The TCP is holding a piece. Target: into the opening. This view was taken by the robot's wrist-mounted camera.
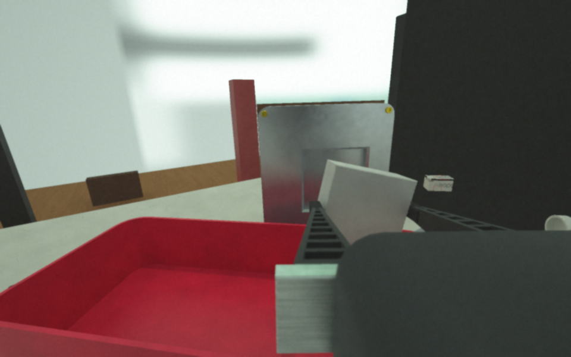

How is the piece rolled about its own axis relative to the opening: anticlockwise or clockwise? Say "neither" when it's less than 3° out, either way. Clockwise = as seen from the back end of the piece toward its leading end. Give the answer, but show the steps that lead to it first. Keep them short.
Across its leading end, its midline runs from (344, 231) to (361, 167)
Matched to the opening, that would run from (352, 231) to (353, 166)
So it's rolled about 13° clockwise
Final answer: clockwise

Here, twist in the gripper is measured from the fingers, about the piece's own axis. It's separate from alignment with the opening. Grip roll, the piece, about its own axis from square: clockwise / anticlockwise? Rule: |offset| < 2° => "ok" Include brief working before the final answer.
Across its leading end, its midline runs from (344, 231) to (361, 167)
Square in the fingers, that would run from (351, 231) to (354, 166)
So it's rolled about 12° clockwise
Final answer: clockwise

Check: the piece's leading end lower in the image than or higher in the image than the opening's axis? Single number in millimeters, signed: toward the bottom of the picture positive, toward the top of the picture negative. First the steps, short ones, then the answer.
Leading end at (352, 200), opening at (334, 180)
Gap along the axis ≈ 52.1 mm
Pushed straight in, it lands at (335, 177)
Its miss has a component of 3.3 px toward the top of the picture
Scale that way ≈ 1.07 px/mm
Offset = 3.3 / 1.07 = 3.1 mm
Final answer: -3.1

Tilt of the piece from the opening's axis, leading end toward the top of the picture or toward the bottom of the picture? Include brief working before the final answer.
Leading end at (352, 200)
20 mm back along its center line: (362, 208)
If it were straight, that would be at (362, 212)
The difference has a component of 3.8 px toward the top of the picture
At about 1.53 px/mm, that's 3.8 / 1.53 = 2.5 mm
Its back end leans asin(2.5 / 20) = 7° that way, so its leading end points toward the bottom of the picture
Final answer: down

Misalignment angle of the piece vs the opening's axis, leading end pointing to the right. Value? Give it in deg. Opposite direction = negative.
2
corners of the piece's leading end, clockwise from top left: (327, 160), (394, 174), (376, 237), (312, 225)
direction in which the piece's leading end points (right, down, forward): [0.00, -0.18, 0.98]
